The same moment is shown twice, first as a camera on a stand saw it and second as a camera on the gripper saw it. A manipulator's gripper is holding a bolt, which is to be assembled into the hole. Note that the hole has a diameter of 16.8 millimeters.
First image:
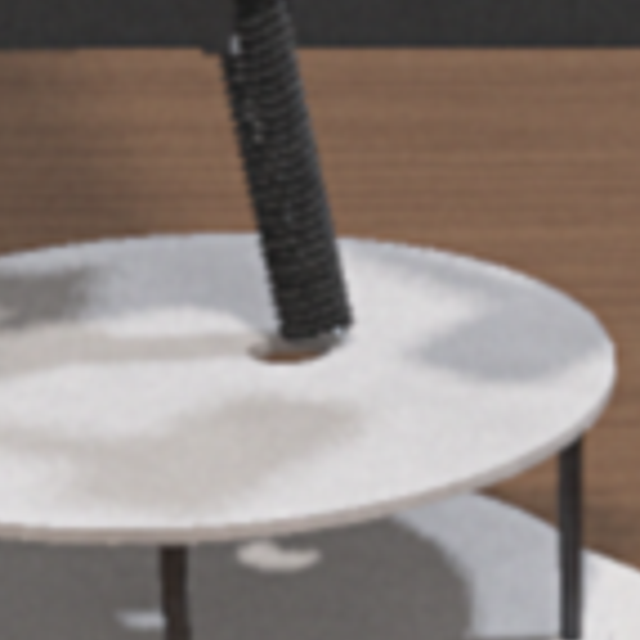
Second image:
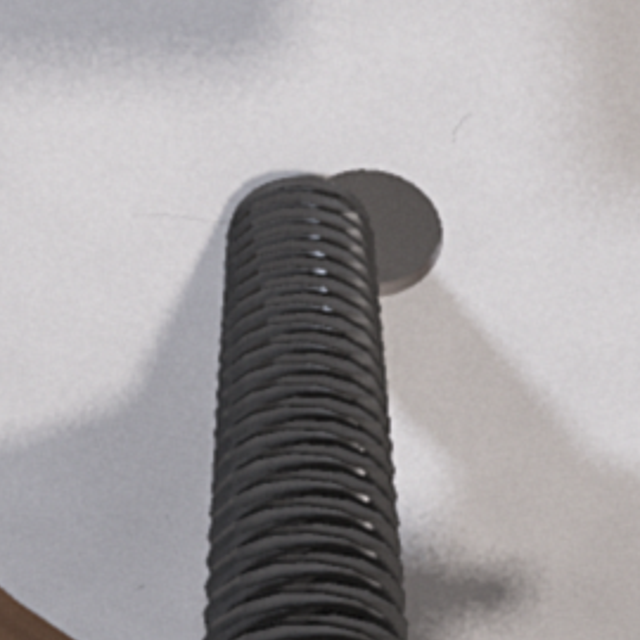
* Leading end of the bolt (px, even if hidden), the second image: (300, 231)

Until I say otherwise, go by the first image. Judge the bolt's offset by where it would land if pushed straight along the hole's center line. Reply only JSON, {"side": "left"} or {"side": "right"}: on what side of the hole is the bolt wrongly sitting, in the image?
{"side": "right"}

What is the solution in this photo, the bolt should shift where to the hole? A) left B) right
A
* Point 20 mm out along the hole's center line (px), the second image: (355, 346)
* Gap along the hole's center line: 2.4 mm

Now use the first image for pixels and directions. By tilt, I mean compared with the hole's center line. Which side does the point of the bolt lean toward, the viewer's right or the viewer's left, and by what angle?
The viewer's right, 10°

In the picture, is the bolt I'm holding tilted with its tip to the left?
No
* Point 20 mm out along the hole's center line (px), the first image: (285, 252)
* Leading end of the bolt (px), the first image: (317, 330)
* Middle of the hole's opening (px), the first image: (289, 350)
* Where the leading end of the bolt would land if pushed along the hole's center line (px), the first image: (318, 342)

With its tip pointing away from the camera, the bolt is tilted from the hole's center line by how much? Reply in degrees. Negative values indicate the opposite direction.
0
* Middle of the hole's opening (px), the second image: (367, 235)
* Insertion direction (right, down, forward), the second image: [0.05, -0.57, 0.82]
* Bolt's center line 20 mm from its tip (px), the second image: (302, 365)

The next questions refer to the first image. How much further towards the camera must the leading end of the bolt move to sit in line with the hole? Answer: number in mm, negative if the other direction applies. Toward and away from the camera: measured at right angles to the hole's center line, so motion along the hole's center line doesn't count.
4.5
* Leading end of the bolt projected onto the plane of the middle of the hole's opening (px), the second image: (302, 219)
